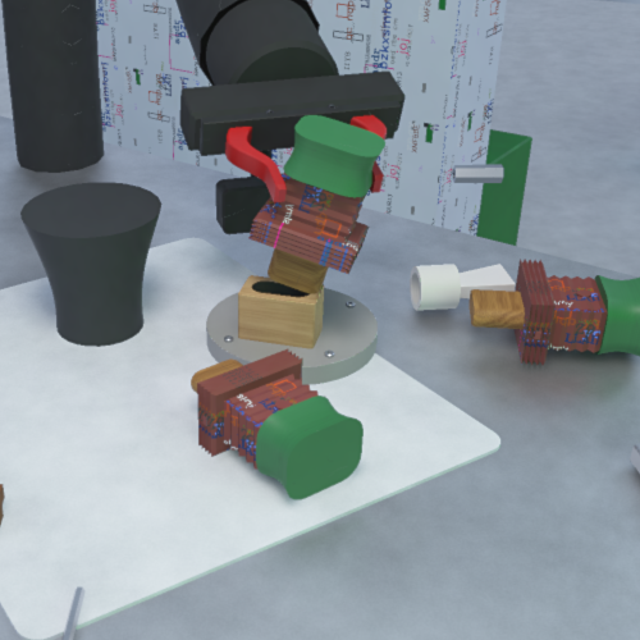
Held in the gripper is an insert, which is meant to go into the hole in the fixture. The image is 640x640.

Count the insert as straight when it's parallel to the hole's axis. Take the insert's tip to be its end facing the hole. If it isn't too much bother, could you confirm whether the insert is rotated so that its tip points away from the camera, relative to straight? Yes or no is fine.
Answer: Yes

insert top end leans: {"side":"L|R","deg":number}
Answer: {"side":"R","deg":14}

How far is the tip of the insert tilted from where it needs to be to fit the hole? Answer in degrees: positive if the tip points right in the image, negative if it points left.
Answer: -14°

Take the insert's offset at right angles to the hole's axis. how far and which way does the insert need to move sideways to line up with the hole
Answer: 6.4 mm left

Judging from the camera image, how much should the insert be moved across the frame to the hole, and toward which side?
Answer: 6.4 mm toward the left

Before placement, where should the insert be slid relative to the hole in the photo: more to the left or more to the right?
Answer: It should be slid more to the left.

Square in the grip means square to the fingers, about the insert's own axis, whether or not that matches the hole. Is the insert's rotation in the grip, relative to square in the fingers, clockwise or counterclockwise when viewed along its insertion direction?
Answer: Clockwise

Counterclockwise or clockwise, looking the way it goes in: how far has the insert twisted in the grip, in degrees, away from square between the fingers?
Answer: clockwise, 32 degrees
